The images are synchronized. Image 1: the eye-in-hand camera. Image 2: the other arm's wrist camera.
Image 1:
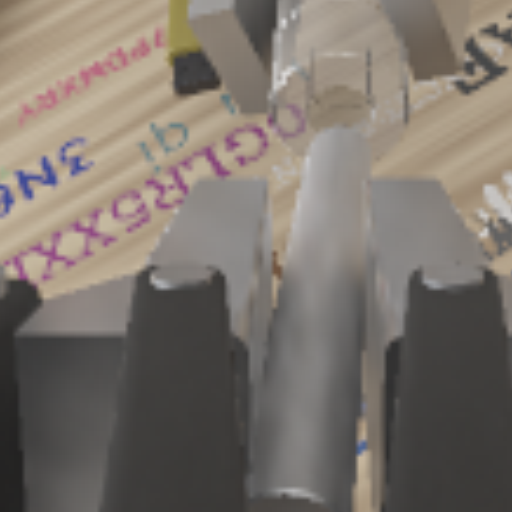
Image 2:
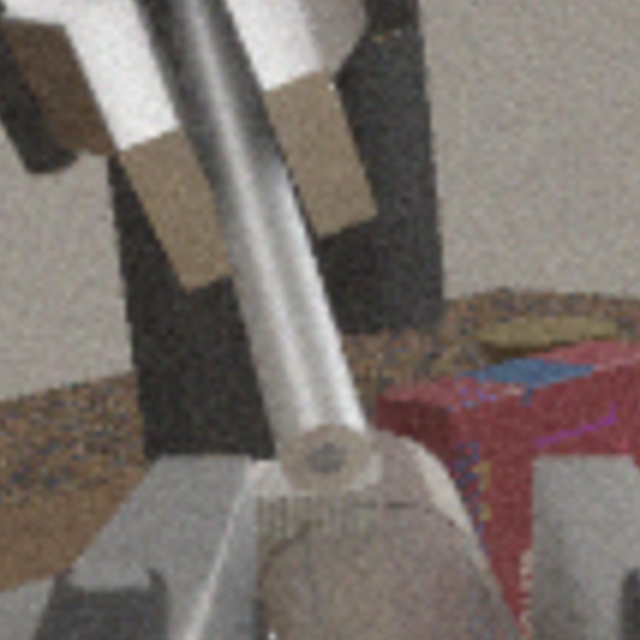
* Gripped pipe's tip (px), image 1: (339, 158)
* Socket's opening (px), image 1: (340, 113)
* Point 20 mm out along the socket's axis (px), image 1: (340, 196)
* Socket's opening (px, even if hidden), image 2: (349, 530)
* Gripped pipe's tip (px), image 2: (327, 458)
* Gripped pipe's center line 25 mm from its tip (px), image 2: (283, 305)
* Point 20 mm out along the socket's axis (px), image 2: (323, 445)
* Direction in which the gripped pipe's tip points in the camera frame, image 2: [0.22, 0.70, -0.68]
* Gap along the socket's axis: 13.3 mm
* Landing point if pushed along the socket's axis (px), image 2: (344, 516)
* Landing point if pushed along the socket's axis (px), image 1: (339, 105)

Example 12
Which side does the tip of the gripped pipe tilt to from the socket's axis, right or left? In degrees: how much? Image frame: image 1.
Right, 2 degrees

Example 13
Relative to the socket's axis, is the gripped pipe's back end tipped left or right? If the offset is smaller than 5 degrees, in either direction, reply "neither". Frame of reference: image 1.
neither

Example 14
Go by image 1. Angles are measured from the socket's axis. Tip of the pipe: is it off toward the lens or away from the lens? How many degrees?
Away from the lens, 19°

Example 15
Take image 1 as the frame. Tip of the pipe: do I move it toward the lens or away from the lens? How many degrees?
Toward the lens, 19°
